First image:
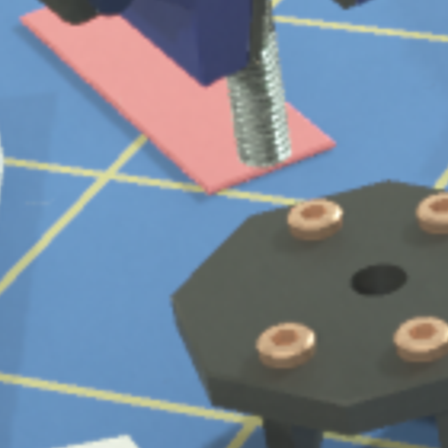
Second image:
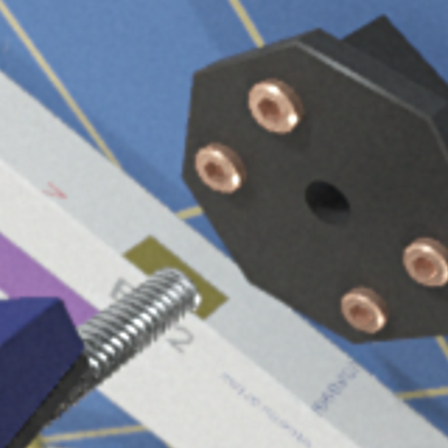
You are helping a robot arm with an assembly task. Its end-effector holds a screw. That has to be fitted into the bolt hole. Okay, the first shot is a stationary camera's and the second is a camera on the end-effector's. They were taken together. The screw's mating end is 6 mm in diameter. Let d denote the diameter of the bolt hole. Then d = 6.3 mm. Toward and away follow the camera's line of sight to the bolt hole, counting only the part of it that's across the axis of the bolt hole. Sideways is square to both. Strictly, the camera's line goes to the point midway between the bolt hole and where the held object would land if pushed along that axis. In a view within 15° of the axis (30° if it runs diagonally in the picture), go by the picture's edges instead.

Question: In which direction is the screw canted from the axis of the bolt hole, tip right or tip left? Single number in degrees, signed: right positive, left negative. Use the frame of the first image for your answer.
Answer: -1

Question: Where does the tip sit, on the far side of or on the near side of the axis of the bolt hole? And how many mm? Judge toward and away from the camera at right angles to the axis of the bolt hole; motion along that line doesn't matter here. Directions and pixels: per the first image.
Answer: far side, 5.8 mm

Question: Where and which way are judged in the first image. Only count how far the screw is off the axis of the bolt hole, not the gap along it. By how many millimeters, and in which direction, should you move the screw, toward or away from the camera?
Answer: 5.8 mm toward the camera
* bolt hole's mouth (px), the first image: (378, 280)
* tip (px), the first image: (264, 155)
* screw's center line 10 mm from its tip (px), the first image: (253, 72)
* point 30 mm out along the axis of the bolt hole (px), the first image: (342, 36)
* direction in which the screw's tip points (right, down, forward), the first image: [0.07, 0.85, 0.52]
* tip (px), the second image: (179, 288)
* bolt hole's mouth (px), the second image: (327, 203)
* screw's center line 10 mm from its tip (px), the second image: (104, 344)
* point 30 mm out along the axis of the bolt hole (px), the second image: (126, 373)
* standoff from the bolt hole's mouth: 14.2 mm
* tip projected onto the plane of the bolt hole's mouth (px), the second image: (263, 221)
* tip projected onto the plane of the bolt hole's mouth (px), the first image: (283, 265)
